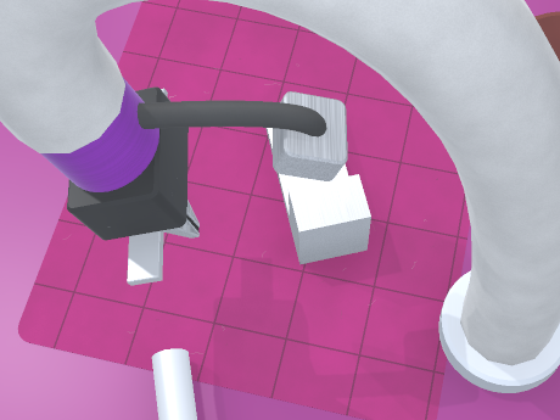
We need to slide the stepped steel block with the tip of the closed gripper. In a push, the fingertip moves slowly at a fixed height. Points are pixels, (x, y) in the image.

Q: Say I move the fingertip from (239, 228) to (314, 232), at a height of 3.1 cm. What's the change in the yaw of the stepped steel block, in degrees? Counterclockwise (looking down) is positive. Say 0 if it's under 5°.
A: 14
